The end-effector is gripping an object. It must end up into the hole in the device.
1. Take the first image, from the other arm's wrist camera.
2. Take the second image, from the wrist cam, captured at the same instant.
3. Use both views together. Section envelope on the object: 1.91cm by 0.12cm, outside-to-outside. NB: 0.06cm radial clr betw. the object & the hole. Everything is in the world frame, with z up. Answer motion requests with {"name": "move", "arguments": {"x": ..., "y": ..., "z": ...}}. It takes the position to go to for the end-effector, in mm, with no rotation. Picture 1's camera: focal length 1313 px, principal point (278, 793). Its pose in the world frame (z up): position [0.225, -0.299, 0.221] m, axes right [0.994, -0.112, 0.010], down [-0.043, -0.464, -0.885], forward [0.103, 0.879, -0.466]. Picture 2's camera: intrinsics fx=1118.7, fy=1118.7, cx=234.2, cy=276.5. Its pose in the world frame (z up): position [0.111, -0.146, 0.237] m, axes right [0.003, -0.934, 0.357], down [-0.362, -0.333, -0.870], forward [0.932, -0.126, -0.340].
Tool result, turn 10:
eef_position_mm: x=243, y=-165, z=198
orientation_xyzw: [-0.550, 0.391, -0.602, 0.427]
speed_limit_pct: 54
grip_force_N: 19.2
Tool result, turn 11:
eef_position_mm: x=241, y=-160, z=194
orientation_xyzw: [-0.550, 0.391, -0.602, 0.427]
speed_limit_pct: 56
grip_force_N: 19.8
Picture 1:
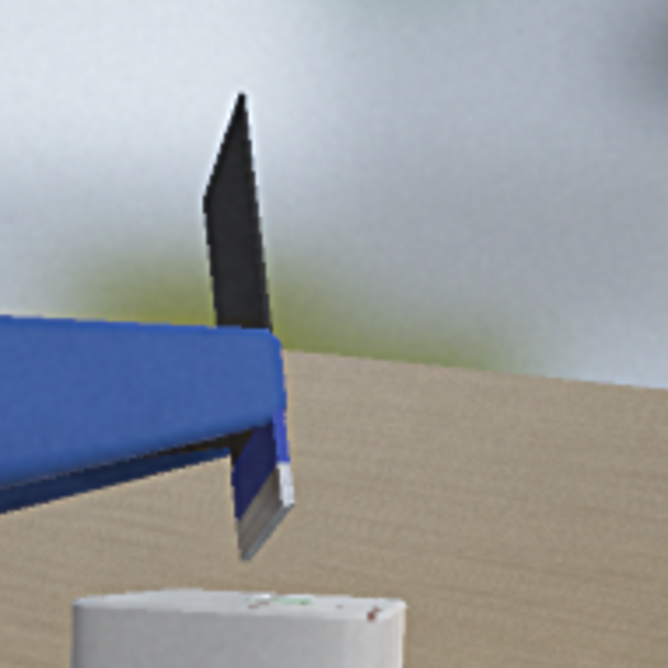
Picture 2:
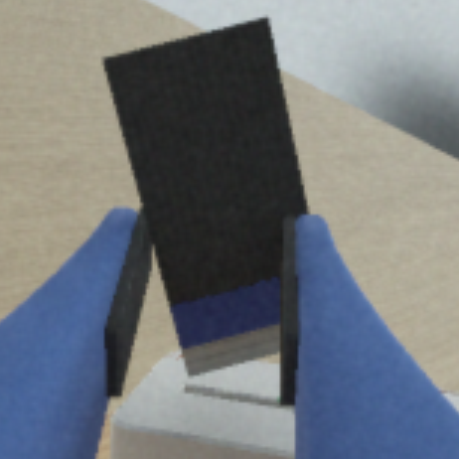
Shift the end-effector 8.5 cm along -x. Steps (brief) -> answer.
Now at x=241, y=-160, z=194
Move by x=-85, y=0, z=0
x: 241 - 85 = 156
y: -160 + 0 = -160
z: 194 + 0 = 194
Final answer: {"name": "move", "arguments": {"x": 156, "y": -160, "z": 194}}
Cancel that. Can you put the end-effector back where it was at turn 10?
{"name": "move", "arguments": {"x": 243, "y": -165, "z": 198}}
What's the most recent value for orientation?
[-0.550, 0.391, -0.602, 0.427]
